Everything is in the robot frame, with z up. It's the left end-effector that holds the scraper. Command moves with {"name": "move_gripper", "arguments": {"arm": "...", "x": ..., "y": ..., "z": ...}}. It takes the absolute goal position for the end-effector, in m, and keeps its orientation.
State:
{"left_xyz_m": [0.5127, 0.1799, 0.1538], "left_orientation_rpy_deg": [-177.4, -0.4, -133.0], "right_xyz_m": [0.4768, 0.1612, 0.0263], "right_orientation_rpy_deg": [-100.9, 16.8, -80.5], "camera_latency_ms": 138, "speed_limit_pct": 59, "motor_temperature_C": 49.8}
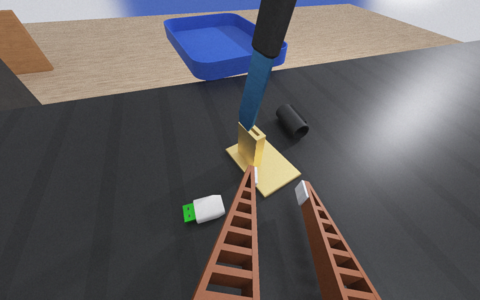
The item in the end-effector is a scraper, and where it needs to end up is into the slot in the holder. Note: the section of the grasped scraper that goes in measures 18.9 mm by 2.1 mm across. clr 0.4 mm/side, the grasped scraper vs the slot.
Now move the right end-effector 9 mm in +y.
{"name": "move_gripper", "arguments": {"arm": "right", "x": 0.4768, "y": 0.1702, "z": 0.0263}}
